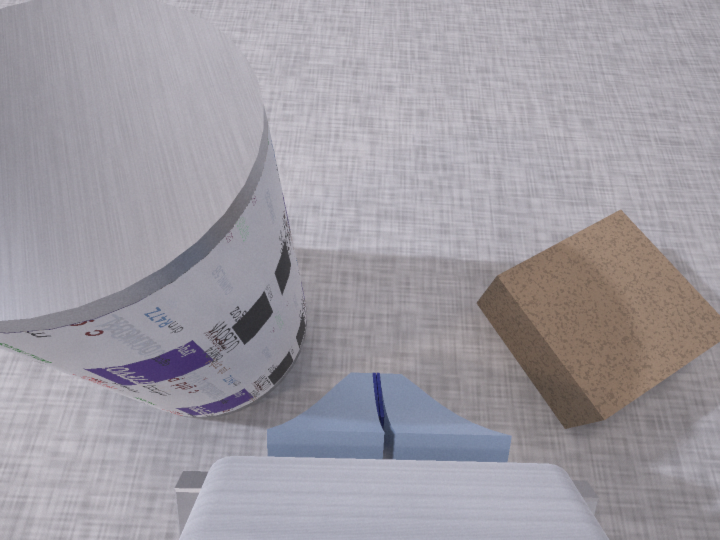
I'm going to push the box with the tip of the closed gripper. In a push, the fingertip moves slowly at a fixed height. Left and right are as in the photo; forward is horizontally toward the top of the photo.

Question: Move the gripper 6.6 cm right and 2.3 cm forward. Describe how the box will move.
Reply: It slides along with almost no turn.

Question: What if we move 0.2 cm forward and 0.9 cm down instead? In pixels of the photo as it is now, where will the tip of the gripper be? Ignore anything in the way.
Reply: (373, 389)
